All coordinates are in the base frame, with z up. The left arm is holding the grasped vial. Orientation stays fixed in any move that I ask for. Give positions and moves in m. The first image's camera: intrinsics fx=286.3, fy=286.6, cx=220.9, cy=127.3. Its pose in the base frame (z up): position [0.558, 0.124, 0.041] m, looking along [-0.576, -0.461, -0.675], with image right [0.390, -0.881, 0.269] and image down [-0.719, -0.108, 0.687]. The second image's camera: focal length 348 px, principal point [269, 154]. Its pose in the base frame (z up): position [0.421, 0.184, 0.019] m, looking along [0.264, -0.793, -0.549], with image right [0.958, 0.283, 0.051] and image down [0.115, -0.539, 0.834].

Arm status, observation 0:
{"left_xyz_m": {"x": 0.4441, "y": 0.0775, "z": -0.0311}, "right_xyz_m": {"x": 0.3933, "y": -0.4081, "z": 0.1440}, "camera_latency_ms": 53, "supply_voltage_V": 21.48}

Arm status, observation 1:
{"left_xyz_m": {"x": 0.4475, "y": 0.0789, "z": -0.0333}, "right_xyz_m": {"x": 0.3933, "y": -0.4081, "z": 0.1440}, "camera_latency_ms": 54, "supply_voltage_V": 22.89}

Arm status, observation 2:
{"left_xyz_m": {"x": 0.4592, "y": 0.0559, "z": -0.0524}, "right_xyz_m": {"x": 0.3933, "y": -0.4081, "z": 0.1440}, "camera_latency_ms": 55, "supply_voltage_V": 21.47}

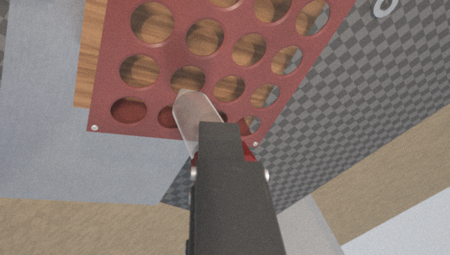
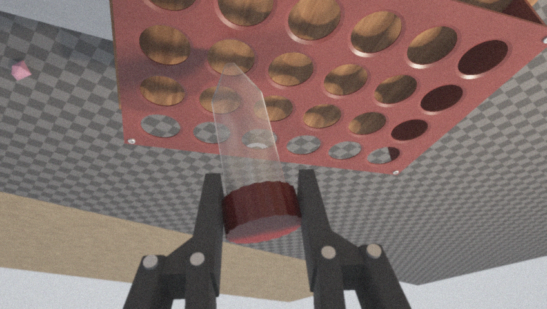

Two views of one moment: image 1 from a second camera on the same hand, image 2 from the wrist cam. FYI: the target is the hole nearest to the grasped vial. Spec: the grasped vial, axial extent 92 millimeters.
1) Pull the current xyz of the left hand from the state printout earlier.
{"x": 0.4592, "y": 0.0559, "z": -0.0524}
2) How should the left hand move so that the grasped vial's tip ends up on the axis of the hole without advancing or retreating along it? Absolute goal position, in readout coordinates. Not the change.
{"x": 0.4608, "y": 0.0497, "z": -0.0524}
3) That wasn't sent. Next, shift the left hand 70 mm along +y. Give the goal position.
{"x": 0.4592, "y": 0.1259, "z": -0.0524}
